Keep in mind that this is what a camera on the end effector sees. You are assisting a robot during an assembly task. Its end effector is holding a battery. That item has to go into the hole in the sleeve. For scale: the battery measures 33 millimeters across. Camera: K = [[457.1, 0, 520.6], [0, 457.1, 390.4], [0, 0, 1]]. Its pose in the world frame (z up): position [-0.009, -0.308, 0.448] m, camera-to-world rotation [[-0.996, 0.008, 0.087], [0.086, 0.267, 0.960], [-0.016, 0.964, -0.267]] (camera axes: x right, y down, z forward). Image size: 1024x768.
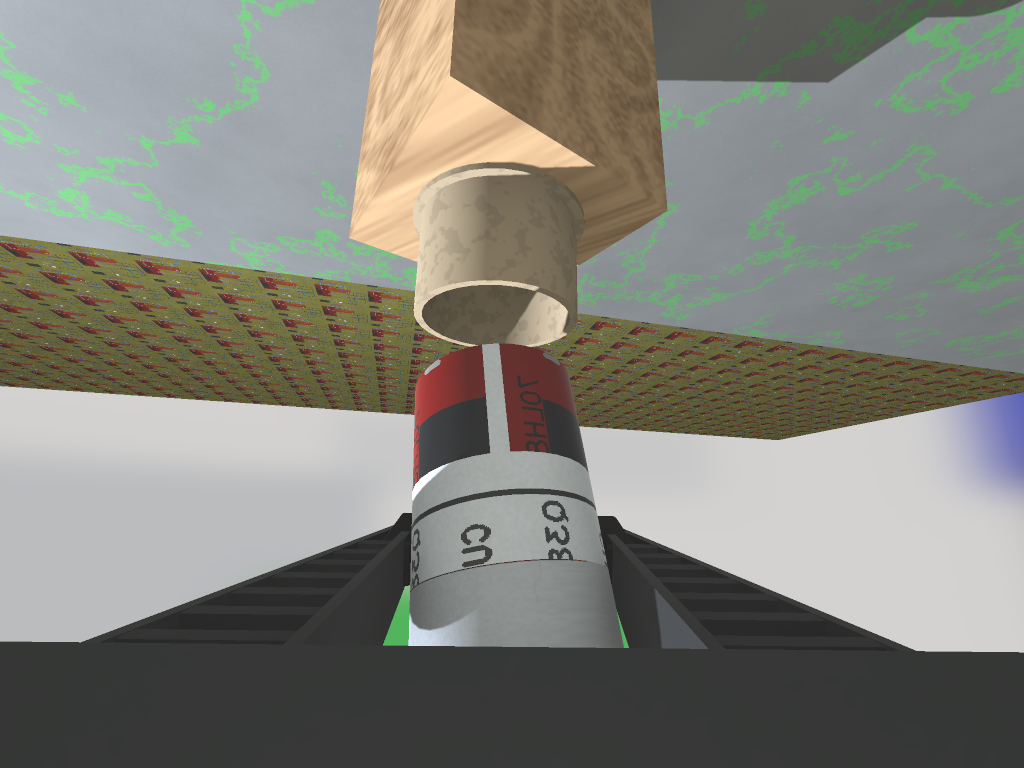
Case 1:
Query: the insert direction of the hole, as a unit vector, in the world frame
[0.00, 0.00, -1.00]
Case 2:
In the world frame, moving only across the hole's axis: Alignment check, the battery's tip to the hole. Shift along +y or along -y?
+y
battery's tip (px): [493, 391]
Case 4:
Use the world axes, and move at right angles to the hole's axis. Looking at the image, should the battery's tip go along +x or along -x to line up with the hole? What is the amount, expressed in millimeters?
+x, 0.2 mm
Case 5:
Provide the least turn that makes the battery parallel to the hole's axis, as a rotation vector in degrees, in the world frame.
[-17, 9, 0]
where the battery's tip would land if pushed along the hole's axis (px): [496, 317]
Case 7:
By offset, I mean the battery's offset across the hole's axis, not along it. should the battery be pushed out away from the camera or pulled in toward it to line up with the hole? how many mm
pushed out away from the camera, 1.6 mm
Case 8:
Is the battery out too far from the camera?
No
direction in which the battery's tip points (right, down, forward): [-0.11, -0.83, 0.55]
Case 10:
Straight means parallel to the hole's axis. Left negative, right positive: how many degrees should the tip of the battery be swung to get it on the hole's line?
6°
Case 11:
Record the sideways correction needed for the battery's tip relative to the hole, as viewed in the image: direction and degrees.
Right, 6°
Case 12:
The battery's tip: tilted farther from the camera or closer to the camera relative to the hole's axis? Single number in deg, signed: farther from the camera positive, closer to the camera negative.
19
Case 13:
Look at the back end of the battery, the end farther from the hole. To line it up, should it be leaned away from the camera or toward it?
Away
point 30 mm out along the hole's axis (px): [492, 451]
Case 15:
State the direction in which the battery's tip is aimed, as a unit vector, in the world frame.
[0.15, 0.30, -0.94]
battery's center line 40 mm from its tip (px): [511, 589]
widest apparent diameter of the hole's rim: 148 px
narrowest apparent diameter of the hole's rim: 61 px
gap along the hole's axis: 17.2 mm
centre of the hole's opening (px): [496, 320]
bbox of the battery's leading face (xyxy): [415, 342, 569, 429]
